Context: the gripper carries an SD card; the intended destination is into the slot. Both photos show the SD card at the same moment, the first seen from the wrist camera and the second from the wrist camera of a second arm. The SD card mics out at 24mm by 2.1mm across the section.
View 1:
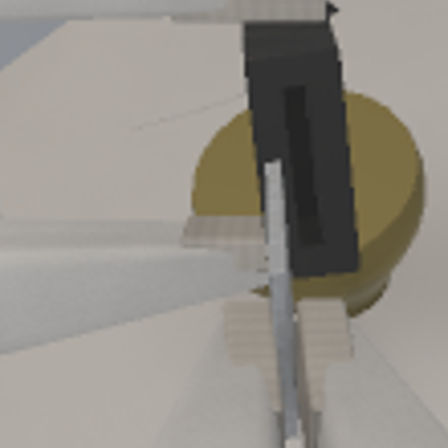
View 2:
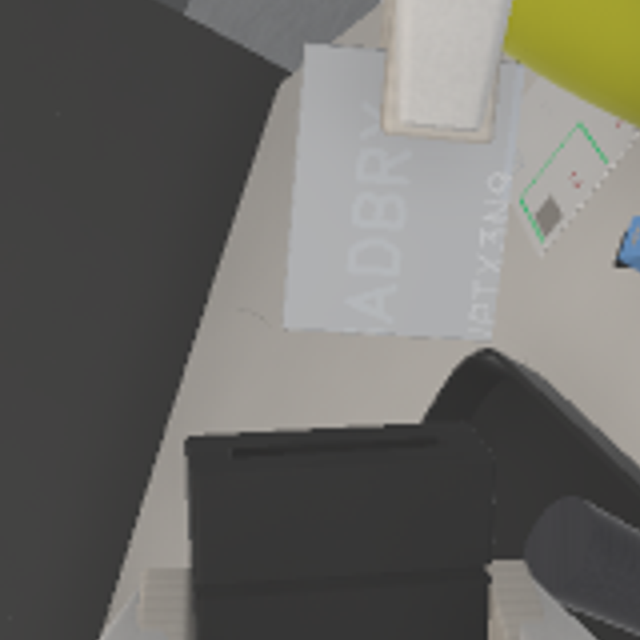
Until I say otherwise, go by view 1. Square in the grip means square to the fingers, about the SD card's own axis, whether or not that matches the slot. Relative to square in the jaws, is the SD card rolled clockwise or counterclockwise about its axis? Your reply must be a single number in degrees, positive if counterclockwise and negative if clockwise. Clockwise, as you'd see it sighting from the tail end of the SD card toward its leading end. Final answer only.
+5
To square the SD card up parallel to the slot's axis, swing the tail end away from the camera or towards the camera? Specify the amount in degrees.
towards, 5 degrees
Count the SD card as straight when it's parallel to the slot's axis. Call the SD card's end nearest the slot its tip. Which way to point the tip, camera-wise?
Away from the camera.
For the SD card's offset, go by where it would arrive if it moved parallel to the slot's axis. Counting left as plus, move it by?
-4.8 mm
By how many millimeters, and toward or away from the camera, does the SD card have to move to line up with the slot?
4.9 mm toward the camera.
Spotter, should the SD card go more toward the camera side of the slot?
Yes
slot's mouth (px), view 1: (304, 168)
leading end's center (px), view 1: (279, 238)
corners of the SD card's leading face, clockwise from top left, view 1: (265, 162), (280, 160), (293, 311), (279, 312)
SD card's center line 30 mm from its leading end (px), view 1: (284, 350)
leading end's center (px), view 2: (386, 333)
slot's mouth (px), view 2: (337, 446)
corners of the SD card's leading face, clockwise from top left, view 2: (280, 325), (486, 337), (490, 342), (282, 330)
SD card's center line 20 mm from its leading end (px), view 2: (405, 159)
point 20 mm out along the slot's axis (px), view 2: (337, 282)
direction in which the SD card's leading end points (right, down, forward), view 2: [-0.08, 0.91, 0.40]
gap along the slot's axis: 15.0 mm
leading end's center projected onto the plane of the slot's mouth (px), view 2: (385, 457)
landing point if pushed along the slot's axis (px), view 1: (276, 202)
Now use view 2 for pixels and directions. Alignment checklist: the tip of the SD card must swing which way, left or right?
right
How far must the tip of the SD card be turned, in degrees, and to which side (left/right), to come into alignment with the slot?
6 degrees, right
